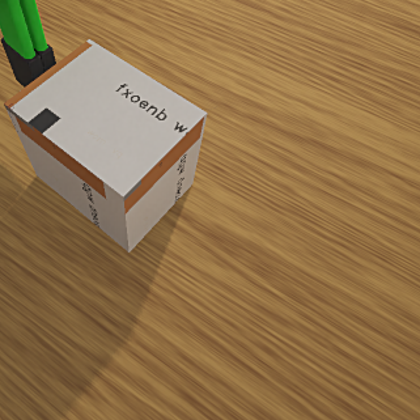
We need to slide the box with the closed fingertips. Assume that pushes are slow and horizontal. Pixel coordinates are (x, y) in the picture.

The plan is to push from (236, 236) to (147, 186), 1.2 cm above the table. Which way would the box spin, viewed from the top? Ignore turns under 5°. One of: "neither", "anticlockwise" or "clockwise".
neither
